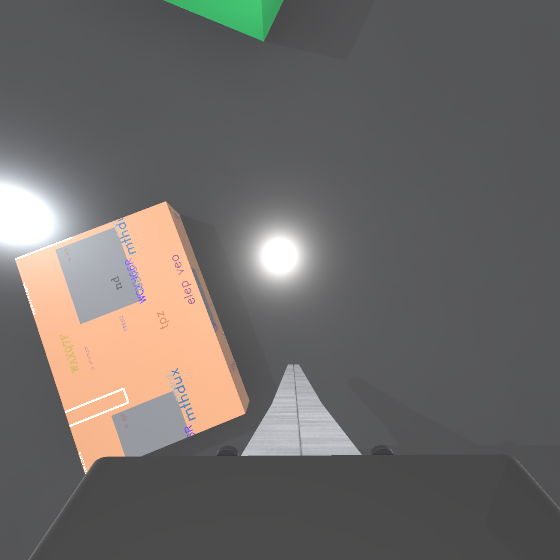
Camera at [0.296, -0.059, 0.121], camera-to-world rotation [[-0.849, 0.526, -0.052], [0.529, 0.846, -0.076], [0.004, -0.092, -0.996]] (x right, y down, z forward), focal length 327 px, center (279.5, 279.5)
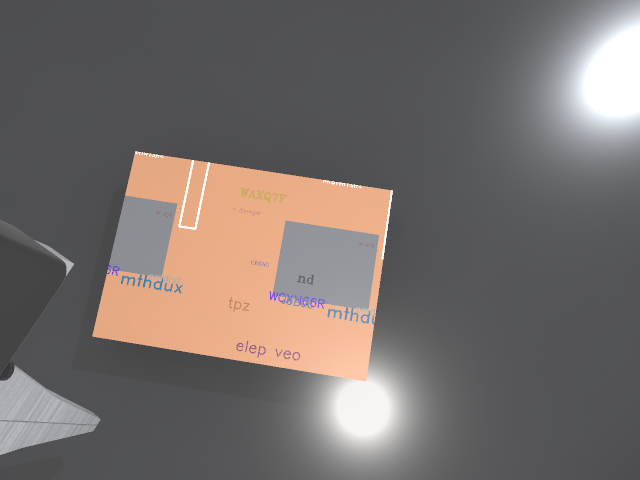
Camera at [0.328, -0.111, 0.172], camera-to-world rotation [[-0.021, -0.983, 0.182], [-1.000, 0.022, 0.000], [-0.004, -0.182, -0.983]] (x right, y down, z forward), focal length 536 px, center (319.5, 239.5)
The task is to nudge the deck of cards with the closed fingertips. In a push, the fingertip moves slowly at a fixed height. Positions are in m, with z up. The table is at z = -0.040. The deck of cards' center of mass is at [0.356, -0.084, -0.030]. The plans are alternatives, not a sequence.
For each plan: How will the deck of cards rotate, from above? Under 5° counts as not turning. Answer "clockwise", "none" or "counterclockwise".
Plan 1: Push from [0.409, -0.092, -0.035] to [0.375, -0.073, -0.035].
counterclockwise
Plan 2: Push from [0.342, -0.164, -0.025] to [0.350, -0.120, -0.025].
none
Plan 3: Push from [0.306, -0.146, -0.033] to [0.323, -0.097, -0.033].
clockwise
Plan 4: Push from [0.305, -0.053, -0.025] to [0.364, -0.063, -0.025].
clockwise
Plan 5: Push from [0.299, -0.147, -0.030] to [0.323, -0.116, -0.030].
none
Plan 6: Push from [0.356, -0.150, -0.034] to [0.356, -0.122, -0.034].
none
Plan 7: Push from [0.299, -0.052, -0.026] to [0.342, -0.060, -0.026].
clockwise
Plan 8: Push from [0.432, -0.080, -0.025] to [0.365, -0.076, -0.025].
counterclockwise
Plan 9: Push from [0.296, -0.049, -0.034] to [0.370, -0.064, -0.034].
clockwise
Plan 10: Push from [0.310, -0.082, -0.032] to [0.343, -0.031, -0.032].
clockwise
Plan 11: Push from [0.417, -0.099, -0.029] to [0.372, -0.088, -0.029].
none
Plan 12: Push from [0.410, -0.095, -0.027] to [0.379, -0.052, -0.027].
counterclockwise
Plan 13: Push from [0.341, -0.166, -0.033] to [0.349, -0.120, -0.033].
none
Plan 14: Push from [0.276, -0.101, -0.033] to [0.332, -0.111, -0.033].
counterclockwise
